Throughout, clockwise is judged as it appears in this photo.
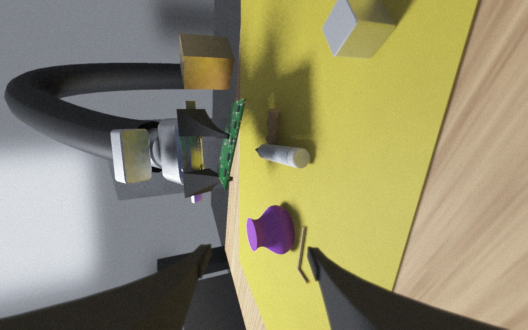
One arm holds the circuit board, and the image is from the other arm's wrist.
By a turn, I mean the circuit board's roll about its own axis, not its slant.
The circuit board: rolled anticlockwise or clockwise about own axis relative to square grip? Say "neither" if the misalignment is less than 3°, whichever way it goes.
clockwise
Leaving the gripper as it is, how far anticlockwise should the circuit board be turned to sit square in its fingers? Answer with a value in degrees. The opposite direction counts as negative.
15
